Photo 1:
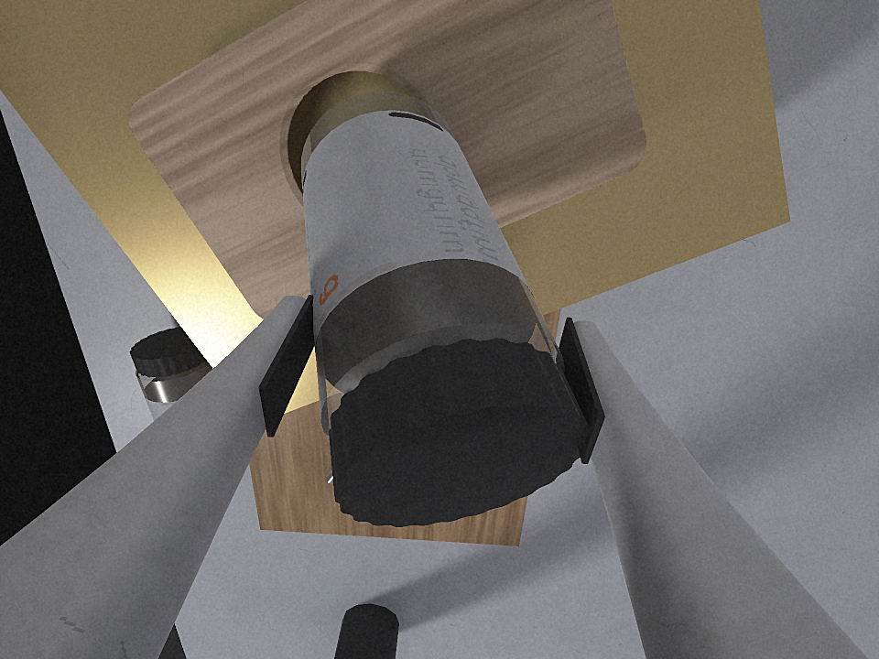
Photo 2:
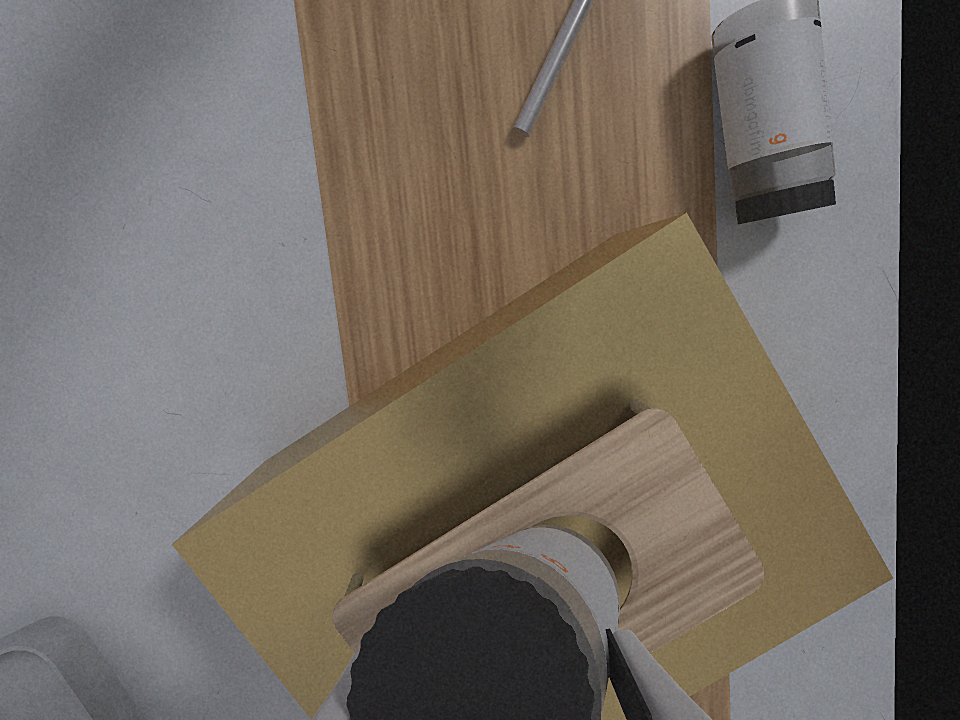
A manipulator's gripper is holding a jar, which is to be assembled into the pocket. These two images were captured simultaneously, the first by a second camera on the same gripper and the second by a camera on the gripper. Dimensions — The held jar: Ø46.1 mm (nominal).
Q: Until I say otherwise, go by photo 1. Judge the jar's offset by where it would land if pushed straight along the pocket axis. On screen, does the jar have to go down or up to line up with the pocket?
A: Up

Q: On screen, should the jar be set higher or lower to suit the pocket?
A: higher

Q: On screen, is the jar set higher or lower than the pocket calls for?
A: lower

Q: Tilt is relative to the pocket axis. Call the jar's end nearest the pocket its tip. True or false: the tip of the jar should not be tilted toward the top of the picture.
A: True

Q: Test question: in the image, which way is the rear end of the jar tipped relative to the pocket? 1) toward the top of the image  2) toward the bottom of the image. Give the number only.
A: 2

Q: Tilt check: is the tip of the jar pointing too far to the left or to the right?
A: left

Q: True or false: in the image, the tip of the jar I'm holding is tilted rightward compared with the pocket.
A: False

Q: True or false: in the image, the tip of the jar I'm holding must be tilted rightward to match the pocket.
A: True

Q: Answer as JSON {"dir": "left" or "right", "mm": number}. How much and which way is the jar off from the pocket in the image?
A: {"dir": "right", "mm": 7.3}

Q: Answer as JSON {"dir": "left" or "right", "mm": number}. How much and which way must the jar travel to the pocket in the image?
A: {"dir": "left", "mm": 7.3}

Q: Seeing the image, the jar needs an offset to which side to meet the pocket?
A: The left
